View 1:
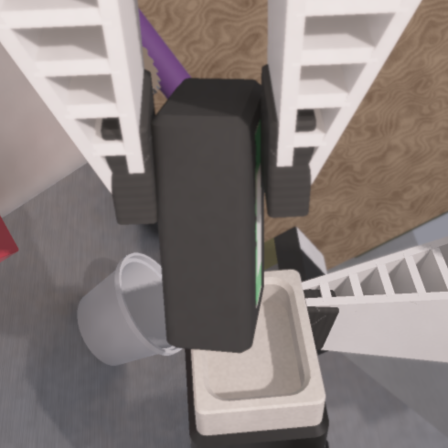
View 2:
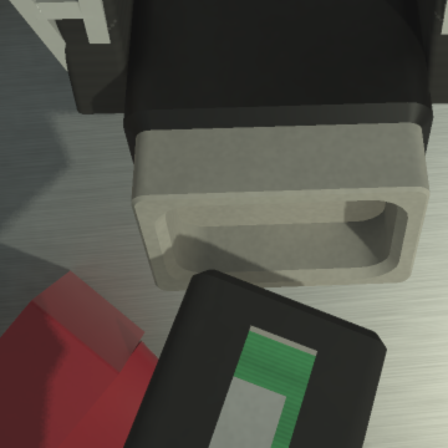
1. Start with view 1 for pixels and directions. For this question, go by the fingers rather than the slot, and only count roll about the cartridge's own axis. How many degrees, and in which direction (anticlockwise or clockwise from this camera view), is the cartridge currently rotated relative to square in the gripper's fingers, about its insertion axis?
11°, clockwise
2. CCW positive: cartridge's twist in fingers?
-11°
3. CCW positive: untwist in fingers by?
+11°
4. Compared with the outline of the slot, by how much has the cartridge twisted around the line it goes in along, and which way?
Clockwise, 14°.
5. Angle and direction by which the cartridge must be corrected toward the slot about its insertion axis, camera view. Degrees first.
14° counterclockwise
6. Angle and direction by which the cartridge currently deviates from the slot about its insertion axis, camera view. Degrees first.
14° clockwise
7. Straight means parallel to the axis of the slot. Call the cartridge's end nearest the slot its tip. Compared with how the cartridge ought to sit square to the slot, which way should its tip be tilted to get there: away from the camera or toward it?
Away from the camera
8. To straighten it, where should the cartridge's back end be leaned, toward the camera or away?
It should be leaned toward the camera.
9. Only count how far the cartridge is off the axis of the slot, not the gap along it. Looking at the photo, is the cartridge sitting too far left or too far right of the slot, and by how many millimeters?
Too far left, 6.3 mm
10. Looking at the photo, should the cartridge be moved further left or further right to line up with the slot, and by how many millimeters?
Further right, 6.3 mm
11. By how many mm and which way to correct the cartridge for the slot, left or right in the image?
6.3 mm right
